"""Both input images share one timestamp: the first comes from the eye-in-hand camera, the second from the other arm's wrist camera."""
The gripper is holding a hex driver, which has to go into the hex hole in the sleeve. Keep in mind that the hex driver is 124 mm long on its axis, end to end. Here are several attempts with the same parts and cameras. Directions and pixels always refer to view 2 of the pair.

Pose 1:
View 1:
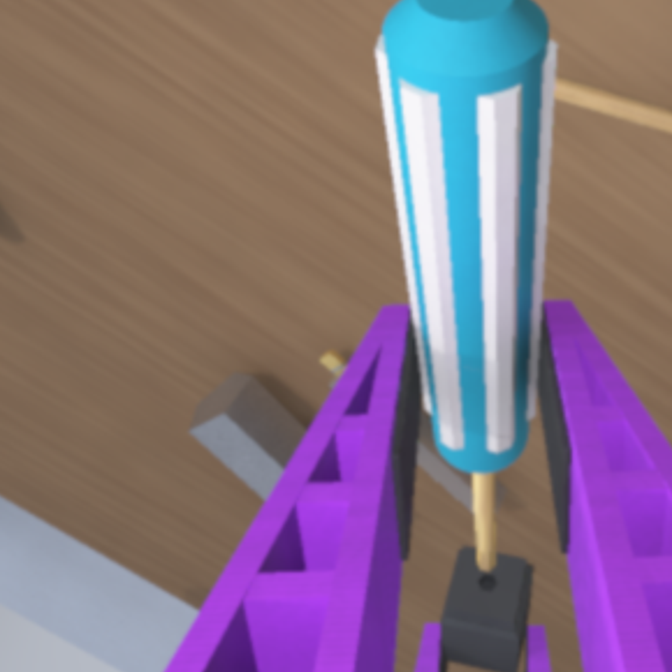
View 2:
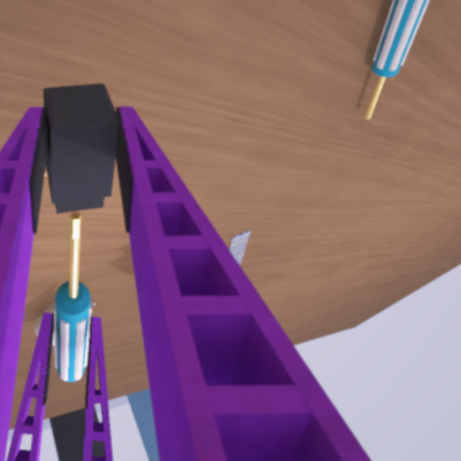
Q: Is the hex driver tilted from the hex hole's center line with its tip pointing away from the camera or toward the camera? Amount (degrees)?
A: 0 deg
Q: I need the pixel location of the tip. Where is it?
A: [75, 215]
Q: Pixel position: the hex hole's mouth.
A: [76, 192]

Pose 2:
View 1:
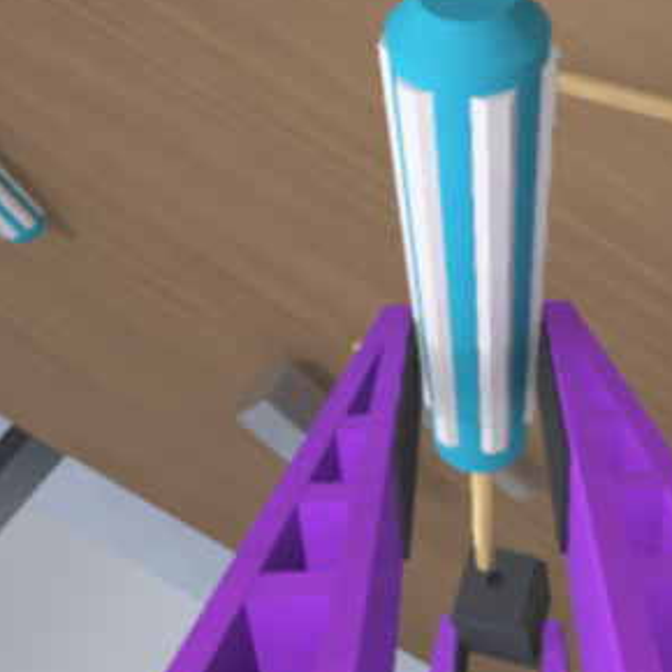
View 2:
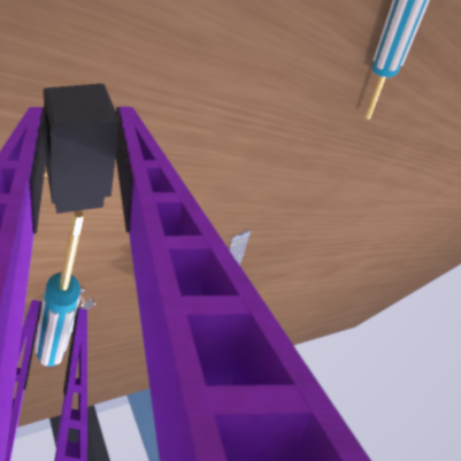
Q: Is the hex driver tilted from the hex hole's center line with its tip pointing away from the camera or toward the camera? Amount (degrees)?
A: 3 deg toward
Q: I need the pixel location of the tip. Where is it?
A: [78, 213]
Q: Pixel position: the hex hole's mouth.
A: [76, 192]

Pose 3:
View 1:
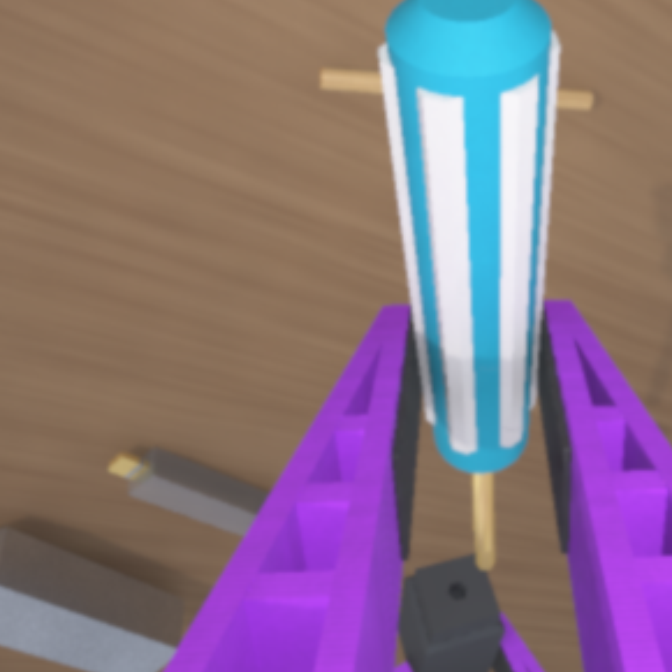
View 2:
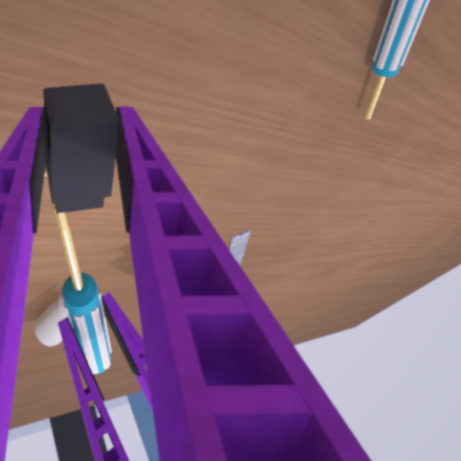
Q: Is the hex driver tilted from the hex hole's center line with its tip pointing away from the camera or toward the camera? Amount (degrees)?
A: 1 deg toward
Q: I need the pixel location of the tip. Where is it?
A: [58, 207]
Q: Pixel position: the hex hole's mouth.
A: [76, 192]

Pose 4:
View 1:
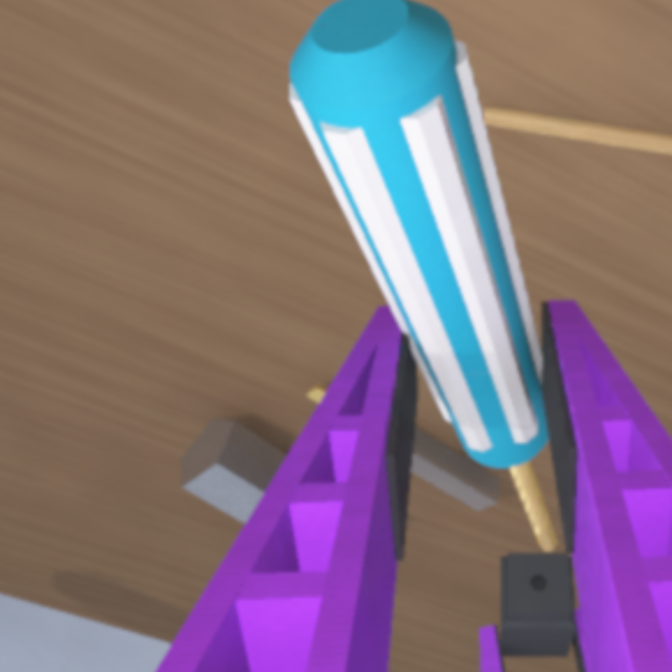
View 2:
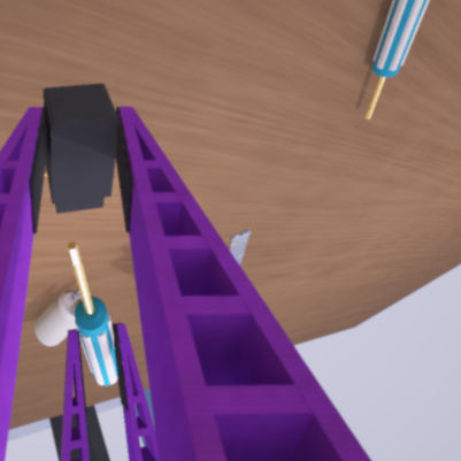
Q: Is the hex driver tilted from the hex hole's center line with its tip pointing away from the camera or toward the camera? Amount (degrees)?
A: 2 deg toward
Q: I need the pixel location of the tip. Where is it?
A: [71, 245]
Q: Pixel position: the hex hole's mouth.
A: [76, 192]

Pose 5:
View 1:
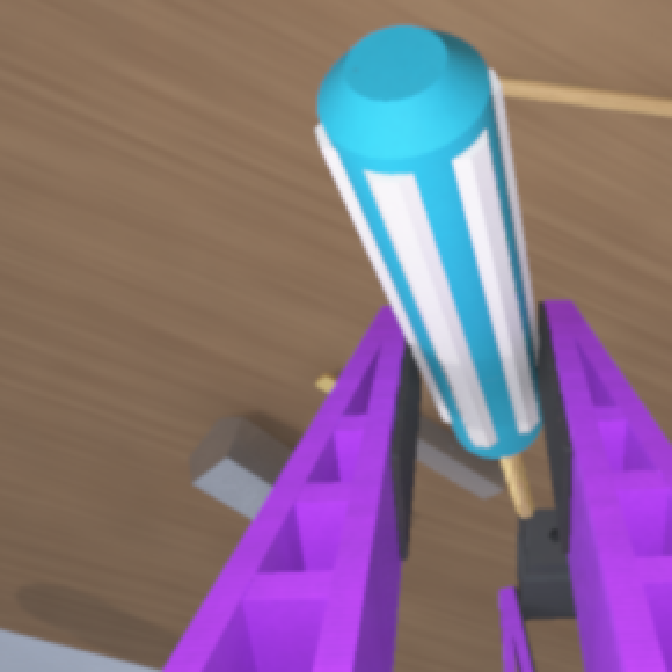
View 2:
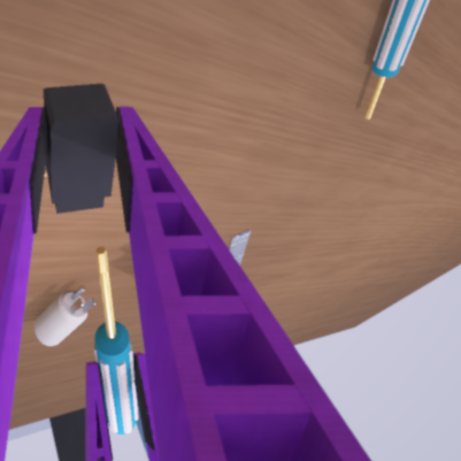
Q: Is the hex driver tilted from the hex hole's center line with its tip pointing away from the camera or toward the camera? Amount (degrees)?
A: 6 deg away
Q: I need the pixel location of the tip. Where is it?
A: [100, 250]
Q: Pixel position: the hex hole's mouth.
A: [76, 192]
